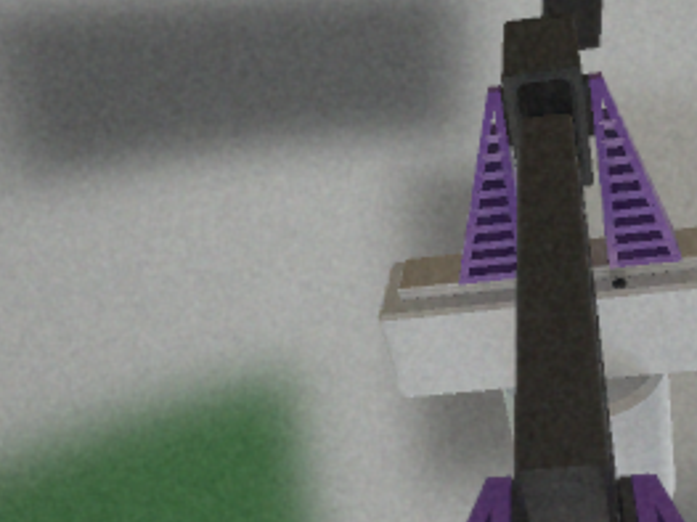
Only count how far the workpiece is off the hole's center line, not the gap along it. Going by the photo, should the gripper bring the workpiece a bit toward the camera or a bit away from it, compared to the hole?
A bit away from the camera, 5 mm.

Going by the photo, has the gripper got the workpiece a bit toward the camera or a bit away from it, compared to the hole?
A bit toward the camera, 5 mm.
